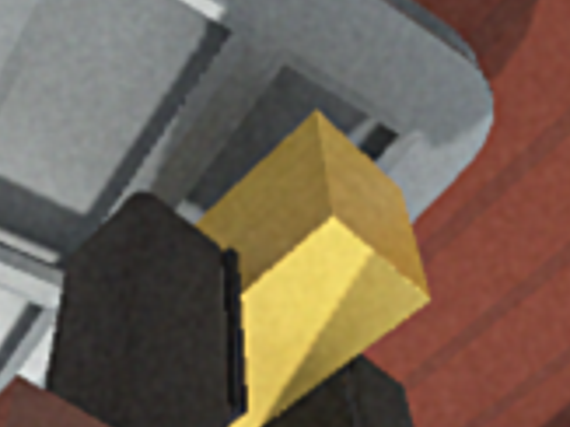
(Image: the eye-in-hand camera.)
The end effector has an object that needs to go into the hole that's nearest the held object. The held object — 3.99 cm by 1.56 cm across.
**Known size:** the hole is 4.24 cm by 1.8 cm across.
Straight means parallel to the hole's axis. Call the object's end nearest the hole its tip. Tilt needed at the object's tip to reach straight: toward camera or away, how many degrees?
Toward, 4°

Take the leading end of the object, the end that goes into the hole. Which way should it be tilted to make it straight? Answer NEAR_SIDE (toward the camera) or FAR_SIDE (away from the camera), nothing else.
NEAR_SIDE

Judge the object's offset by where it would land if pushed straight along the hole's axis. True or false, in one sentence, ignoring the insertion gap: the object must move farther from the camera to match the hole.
False, it must not move farther from the camera.

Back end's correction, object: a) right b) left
a

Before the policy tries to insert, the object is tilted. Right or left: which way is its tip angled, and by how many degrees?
Right, 2 degrees

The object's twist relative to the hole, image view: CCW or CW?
CW

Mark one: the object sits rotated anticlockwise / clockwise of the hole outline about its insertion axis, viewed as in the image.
clockwise

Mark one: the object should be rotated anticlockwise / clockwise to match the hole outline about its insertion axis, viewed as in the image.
anticlockwise
